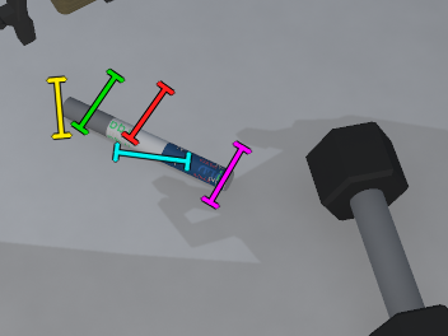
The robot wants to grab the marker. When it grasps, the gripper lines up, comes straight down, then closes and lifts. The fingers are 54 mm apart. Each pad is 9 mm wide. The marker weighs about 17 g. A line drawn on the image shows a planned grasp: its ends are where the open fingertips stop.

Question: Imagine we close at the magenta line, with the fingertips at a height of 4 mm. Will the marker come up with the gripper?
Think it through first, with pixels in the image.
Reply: Open fingertips: [210, 202] and [242, 147]
Way in: clear.
The fingers overlap it by 12 mm from their tips.
Width at the pads: 15 mm
Once gripped, the pads press on it head-on.
Weight: about 17 g
Center of mass: [145, 142], 65 mm horizontally from the middle of where it's gripped
The pads can hold that.
Answer: Yes.
